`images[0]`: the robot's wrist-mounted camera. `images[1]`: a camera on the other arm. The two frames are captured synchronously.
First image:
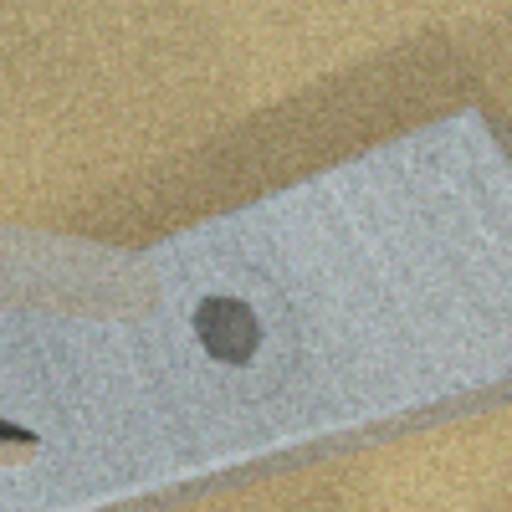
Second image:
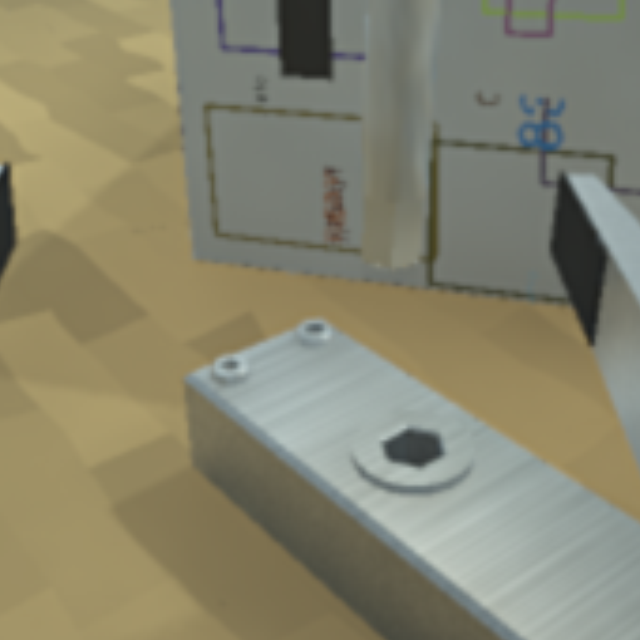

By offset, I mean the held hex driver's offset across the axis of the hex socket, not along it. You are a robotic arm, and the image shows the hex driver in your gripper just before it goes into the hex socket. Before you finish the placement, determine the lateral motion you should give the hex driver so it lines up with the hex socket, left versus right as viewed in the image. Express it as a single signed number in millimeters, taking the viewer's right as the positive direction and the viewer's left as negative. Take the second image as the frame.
+3.1 mm
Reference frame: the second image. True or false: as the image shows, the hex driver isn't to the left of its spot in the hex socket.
False
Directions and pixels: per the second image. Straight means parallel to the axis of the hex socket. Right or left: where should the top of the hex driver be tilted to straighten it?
left
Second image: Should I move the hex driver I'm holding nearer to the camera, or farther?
I should move it nearer.
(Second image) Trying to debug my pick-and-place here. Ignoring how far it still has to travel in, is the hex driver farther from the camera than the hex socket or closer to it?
Farther
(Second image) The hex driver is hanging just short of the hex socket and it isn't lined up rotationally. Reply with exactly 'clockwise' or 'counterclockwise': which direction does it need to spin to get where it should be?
counterclockwise
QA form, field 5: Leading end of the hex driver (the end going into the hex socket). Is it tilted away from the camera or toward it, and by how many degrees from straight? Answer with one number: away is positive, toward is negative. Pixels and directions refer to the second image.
2.0°
